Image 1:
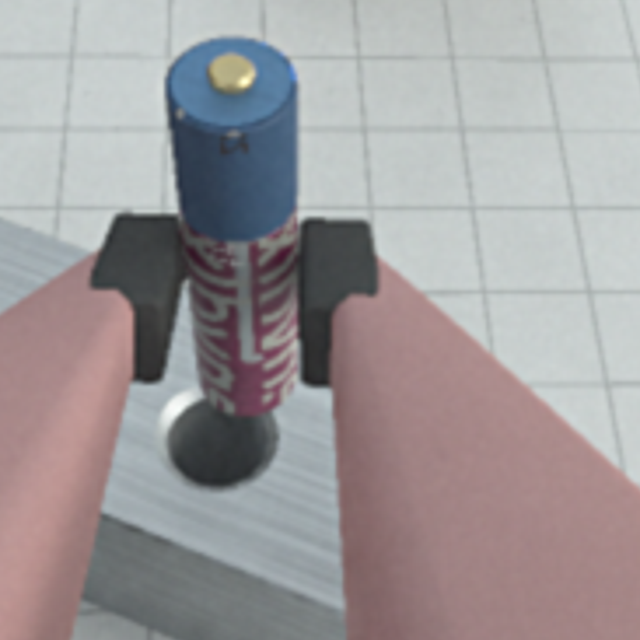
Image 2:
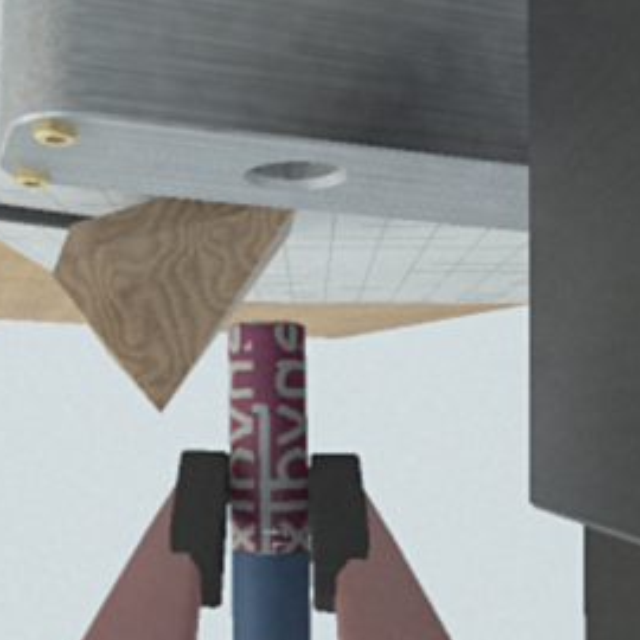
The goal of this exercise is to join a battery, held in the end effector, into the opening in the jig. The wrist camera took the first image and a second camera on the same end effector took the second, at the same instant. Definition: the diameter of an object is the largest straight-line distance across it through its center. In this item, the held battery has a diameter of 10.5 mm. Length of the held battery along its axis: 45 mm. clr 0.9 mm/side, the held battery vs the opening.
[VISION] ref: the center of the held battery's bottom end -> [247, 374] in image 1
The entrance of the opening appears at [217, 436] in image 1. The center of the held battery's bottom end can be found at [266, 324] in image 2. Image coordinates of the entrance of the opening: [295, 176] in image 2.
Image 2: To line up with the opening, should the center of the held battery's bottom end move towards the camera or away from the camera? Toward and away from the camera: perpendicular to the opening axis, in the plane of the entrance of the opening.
Away
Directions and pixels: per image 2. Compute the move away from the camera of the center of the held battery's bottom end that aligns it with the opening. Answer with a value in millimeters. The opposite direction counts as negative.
+4
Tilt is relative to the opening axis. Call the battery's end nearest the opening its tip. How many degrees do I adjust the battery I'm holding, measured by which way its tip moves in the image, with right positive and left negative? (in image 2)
2°
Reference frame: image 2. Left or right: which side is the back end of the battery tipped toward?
Right
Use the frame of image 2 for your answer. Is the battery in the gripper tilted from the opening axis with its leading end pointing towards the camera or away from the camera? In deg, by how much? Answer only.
1° towards
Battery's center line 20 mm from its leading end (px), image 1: [241, 261]
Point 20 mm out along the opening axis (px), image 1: [215, 348]
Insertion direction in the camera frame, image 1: [-0.06, 0.58, 0.81]
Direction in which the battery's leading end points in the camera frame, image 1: [-0.02, 0.59, 0.81]
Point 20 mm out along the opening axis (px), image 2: [292, 317]
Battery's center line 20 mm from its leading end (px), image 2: [268, 473]
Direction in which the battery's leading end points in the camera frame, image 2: [-0.01, -1.00, 0.07]
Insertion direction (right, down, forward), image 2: [0.03, -1.00, 0.07]
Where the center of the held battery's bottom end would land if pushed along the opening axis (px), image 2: [269, 168]
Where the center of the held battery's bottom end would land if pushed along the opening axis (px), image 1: [246, 467]
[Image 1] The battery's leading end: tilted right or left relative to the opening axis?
Right
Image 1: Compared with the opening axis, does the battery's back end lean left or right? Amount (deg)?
2° left
